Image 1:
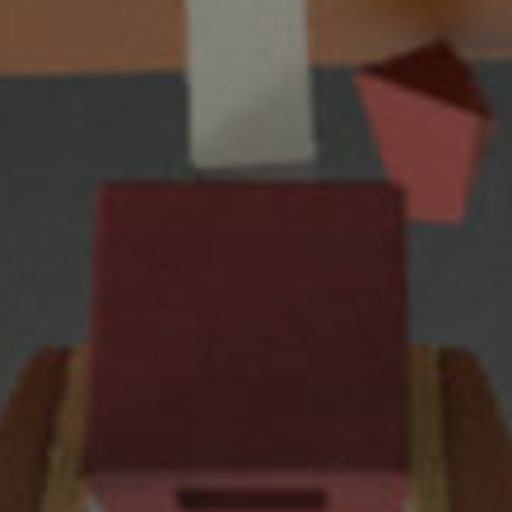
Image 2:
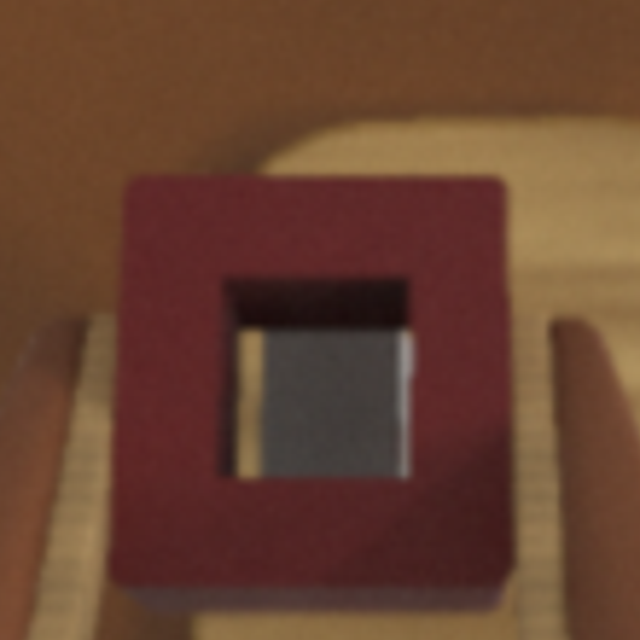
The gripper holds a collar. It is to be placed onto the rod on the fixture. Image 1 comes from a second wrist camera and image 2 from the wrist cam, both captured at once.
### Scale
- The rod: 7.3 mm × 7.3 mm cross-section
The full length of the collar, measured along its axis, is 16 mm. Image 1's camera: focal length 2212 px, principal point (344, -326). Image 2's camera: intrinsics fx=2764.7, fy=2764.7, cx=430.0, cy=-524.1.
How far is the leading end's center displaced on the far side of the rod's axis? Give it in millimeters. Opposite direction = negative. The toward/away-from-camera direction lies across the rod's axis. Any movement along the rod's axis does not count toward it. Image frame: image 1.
-1
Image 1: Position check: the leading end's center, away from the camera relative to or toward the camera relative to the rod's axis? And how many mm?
Toward, 1 mm
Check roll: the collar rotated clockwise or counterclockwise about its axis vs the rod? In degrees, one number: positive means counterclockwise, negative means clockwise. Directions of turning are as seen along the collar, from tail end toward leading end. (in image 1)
0
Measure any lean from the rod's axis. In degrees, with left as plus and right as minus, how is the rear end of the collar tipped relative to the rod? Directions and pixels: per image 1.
+4°
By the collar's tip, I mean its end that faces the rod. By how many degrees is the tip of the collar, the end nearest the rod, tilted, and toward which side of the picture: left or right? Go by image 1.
4° to the right
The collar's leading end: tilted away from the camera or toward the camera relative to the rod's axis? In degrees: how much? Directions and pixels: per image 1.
0 degrees
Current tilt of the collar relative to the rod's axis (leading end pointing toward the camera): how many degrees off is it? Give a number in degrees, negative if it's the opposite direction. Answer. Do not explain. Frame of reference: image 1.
0
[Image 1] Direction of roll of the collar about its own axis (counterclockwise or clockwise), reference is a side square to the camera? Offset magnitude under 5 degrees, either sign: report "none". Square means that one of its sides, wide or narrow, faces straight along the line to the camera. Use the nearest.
none
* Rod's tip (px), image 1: (255, 182)
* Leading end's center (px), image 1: (257, 223)
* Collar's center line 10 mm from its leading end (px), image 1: (254, 393)
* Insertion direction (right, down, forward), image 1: [-0.07, -0.87, 0.50]
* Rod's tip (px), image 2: (331, 404)
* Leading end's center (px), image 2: (325, 420)
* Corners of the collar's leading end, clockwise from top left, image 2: (155, 239), (501, 239), (505, 612), (139, 612)
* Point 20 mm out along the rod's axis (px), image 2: (287, 346)
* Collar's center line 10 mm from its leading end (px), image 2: (317, 393)
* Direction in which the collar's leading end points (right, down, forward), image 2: [0.00, 0.44, 0.90]
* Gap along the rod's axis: 3 mm
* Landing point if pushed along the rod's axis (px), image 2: (330, 427)
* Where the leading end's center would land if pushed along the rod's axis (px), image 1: (255, 176)
